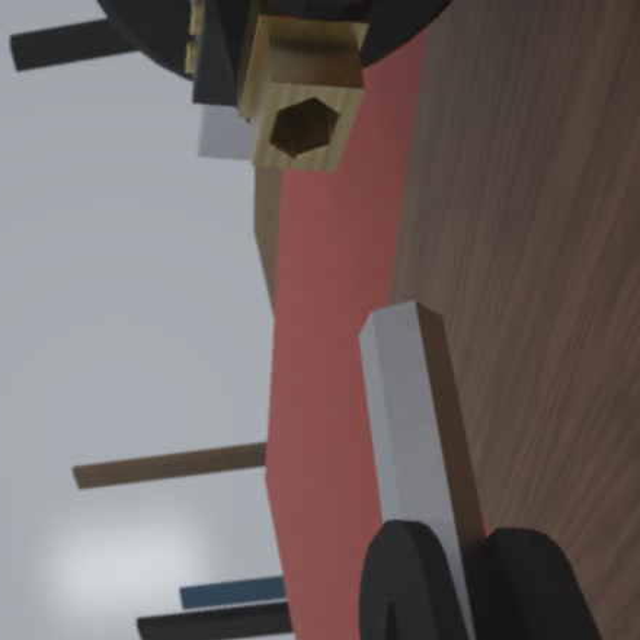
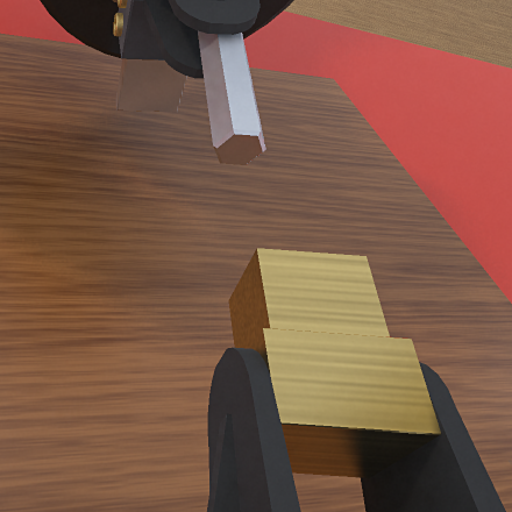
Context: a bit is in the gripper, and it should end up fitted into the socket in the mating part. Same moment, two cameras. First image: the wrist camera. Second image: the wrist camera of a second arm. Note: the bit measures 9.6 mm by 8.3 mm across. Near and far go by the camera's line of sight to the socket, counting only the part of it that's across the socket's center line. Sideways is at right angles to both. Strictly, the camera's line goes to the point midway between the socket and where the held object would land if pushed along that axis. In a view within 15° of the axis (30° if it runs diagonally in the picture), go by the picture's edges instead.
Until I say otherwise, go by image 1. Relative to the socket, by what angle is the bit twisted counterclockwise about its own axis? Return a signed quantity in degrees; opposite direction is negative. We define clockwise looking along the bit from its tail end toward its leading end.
0
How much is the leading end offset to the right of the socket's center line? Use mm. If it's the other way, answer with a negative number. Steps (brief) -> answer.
Leading end at (399, 322), socket at (305, 129)
Gap along the axis ≈ 34.3 mm
Pushed straight in, it lands at (369, 131)
Its miss has a component of 64.0 px right
Scale that way ≈ 7.42 px/mm
Offset = 64.0 / 7.42 = 8.6 mm
Answer: +8.6
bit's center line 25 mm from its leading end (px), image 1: (430, 512)
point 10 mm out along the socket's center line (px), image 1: (309, 178)
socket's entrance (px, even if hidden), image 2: (293, 279)
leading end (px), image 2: (240, 150)
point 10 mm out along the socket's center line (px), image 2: (281, 222)
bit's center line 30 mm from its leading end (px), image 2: (222, 48)
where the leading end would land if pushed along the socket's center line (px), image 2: (267, 313)
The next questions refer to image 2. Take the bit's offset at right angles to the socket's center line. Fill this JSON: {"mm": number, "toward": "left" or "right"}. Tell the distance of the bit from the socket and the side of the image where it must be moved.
{"mm": 4.2, "toward": "right"}
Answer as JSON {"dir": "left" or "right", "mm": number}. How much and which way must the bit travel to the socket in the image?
{"dir": "right", "mm": 4.2}
